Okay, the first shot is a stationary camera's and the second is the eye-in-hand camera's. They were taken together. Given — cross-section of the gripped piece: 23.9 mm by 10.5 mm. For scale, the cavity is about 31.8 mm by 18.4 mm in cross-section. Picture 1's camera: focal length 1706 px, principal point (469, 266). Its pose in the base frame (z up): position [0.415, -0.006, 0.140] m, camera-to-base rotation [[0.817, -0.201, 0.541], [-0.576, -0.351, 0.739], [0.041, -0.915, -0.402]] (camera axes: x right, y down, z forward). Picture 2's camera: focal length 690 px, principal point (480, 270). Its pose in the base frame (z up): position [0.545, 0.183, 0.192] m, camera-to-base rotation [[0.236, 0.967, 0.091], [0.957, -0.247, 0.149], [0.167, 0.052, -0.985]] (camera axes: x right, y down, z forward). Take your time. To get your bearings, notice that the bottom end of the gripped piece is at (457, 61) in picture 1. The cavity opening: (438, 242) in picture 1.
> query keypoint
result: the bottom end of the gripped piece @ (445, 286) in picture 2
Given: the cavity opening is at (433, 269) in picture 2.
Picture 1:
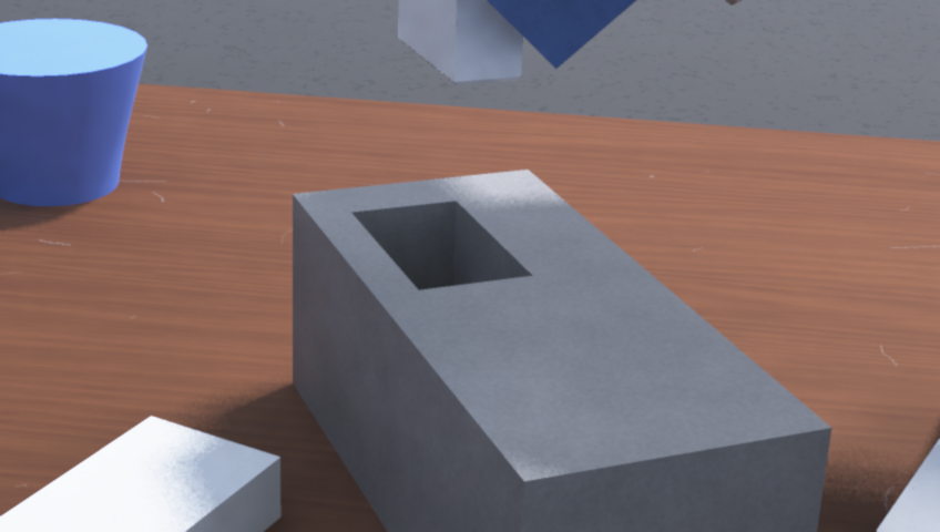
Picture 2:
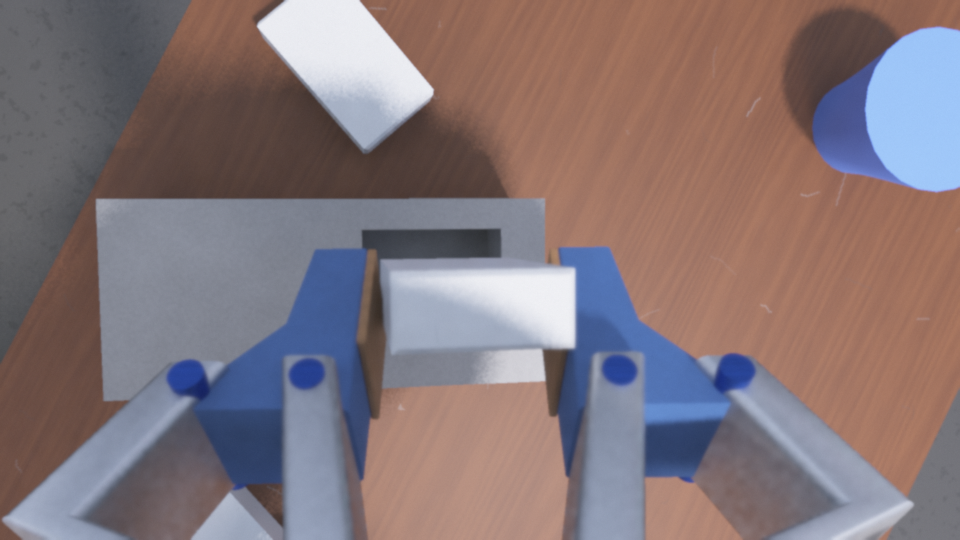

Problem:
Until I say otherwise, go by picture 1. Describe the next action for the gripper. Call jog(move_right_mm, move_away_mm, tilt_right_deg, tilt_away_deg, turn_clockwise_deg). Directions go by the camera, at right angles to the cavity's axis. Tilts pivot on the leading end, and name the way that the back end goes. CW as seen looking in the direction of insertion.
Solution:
jog(-1.8, 0.0, 0, 0, 0)
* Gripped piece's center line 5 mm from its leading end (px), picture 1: (458, 29)
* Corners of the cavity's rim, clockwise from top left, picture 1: (351, 212), (456, 200), (532, 275), (418, 290)
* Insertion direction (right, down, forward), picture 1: [-0.04, 0.91, 0.40]
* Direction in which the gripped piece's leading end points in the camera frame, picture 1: [-0.04, 0.92, 0.40]
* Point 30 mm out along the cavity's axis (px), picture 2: (449, 277)
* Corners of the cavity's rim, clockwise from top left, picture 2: (361, 229), (501, 228), (501, 307), (363, 311)
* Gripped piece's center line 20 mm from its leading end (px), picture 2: (461, 296)
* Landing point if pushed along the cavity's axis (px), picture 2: (430, 276)
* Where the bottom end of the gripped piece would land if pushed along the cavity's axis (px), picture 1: (450, 243)
